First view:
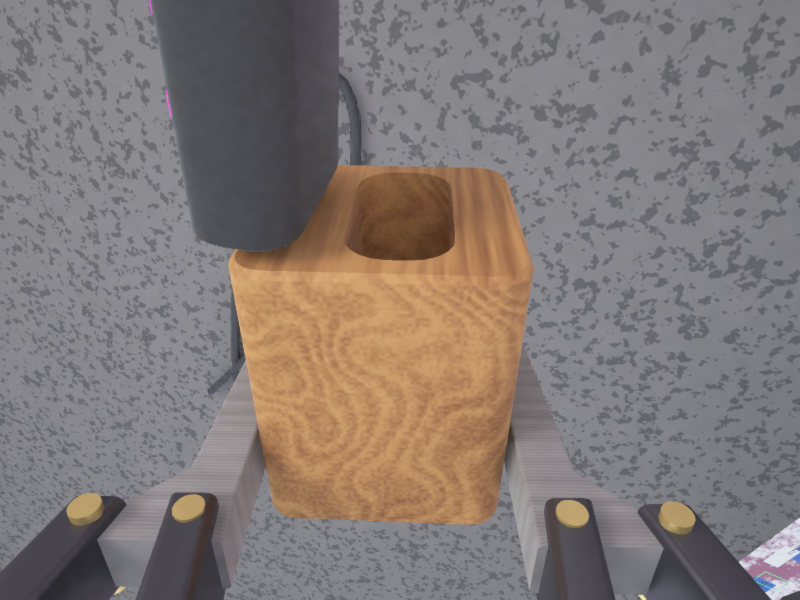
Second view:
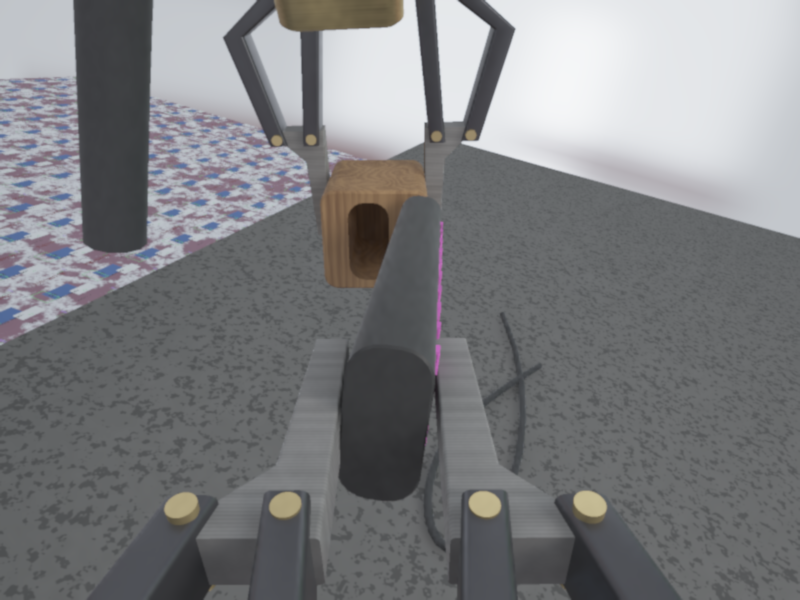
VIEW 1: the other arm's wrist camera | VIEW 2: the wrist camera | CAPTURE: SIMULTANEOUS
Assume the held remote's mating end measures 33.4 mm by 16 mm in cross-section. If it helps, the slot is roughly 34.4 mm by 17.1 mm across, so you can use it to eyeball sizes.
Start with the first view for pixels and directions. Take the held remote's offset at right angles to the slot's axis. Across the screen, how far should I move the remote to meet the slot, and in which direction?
20.9 mm to the right

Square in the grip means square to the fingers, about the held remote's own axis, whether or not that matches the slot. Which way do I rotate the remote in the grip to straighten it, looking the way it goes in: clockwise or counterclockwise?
counterclockwise

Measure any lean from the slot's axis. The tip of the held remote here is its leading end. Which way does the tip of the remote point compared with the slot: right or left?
Left

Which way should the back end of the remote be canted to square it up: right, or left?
It should be canted left.

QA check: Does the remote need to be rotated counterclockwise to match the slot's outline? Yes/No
Yes

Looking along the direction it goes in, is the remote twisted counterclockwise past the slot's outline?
No.

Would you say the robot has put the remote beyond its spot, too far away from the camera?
No

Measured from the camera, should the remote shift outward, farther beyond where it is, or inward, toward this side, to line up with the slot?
Outward

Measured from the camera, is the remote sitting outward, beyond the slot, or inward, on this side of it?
Inward

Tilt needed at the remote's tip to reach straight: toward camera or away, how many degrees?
Toward, 7°

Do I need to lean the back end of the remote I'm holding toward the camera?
No.
